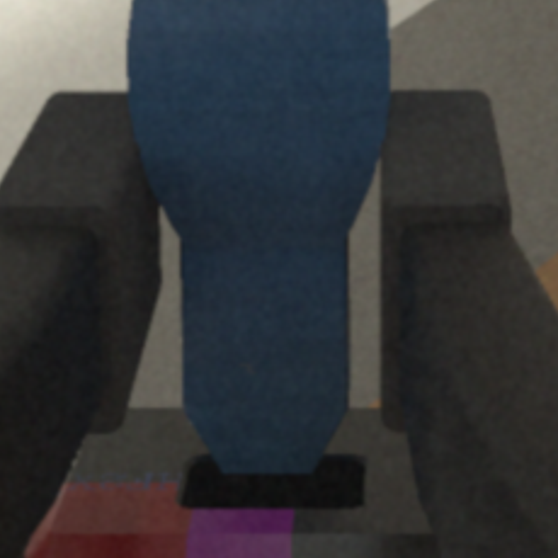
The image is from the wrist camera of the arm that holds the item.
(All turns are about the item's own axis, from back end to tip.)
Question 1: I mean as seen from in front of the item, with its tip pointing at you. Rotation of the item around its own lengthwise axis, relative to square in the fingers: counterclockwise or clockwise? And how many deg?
0.0°
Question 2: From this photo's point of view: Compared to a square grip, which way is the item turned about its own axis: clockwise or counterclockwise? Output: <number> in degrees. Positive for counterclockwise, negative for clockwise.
0.0
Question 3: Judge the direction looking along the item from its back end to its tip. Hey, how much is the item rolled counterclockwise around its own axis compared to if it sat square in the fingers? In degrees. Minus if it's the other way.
0.0
